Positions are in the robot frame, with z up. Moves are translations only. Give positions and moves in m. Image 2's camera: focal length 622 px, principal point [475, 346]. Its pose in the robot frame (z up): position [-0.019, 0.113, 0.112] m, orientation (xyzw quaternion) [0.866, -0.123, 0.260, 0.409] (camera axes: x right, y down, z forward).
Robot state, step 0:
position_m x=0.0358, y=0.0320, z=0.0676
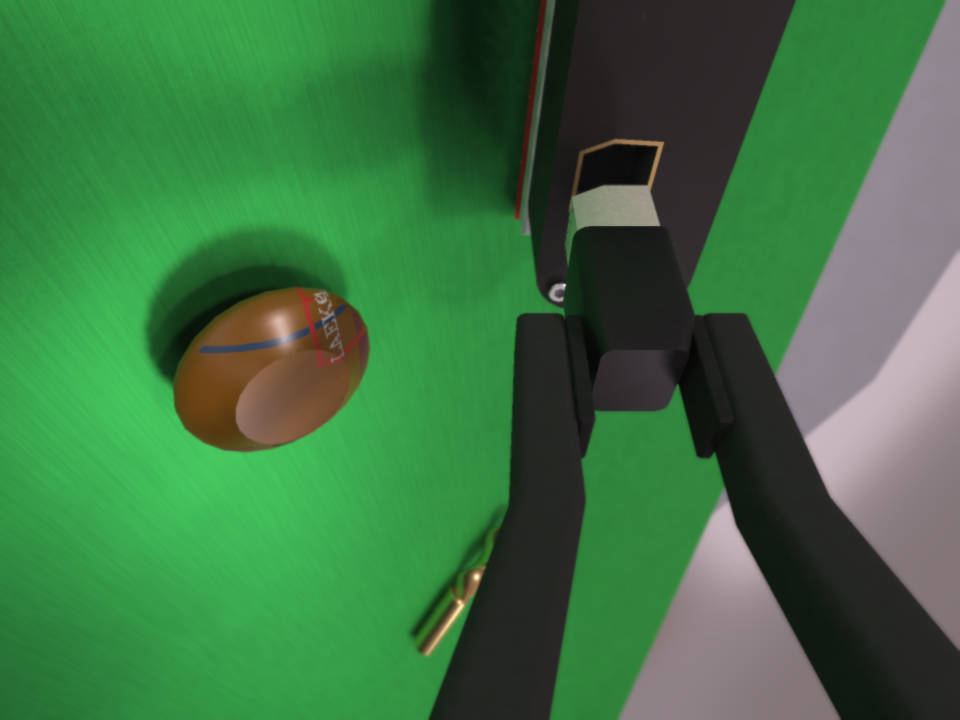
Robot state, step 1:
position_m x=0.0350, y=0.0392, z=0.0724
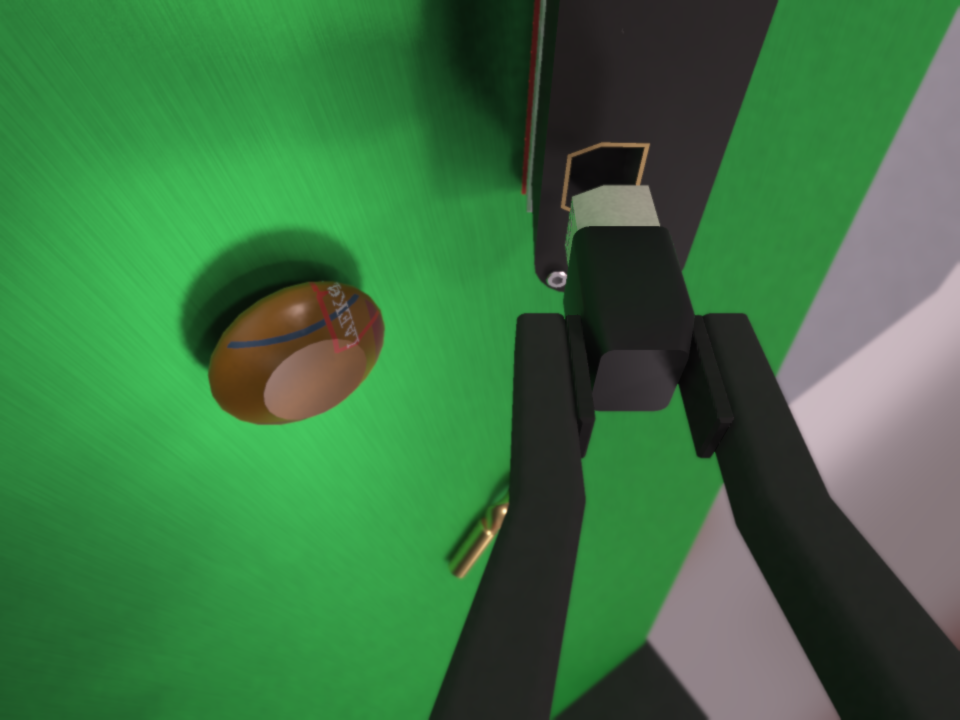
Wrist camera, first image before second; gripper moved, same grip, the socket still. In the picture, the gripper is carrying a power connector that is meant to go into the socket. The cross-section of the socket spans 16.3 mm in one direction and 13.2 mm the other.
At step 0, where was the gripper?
x=0.0358, y=0.0320, z=0.0676
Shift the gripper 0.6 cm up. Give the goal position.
x=0.0350, y=0.0392, z=0.0784
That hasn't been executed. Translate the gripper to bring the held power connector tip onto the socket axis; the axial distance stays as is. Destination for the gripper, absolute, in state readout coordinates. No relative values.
x=0.0357, y=0.0392, z=0.0729
